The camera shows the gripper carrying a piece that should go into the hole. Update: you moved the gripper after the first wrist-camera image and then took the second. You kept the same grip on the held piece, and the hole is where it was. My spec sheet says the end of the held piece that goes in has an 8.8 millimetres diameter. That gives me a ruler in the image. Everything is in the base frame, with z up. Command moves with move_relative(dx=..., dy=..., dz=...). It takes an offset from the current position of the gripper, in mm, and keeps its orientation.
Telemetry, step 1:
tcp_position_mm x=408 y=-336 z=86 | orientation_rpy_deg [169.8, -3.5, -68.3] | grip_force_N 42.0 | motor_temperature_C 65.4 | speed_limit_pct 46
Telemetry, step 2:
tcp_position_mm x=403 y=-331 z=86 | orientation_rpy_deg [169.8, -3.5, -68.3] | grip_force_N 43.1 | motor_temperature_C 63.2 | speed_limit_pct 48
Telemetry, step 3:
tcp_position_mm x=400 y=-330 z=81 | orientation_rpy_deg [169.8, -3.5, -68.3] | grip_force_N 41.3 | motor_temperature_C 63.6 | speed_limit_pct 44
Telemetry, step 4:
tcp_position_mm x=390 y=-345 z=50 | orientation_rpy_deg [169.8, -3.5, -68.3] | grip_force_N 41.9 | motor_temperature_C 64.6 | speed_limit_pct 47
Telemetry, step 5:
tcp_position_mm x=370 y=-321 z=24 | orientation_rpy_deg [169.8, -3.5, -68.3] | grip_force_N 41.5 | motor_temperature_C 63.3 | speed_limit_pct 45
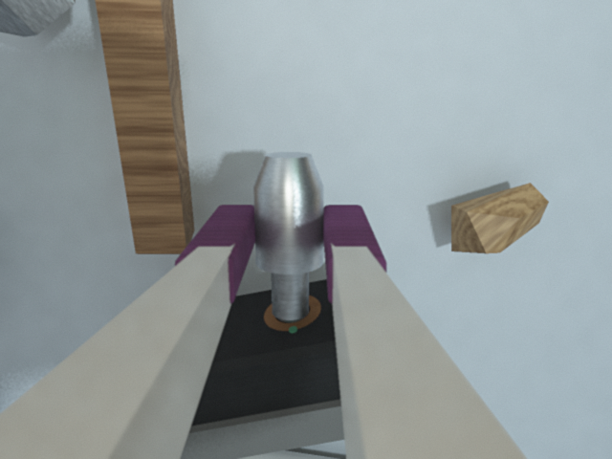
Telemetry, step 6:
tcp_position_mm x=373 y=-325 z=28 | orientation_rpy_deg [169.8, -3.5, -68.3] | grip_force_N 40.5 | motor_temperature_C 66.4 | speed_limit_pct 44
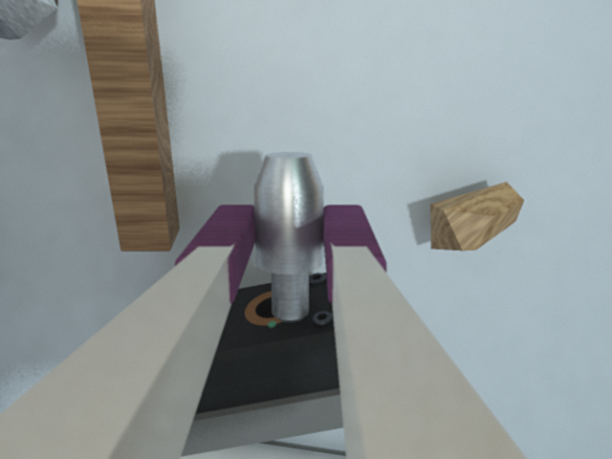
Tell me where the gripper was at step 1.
x=408 y=-336 z=86

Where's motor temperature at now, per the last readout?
66.4 C
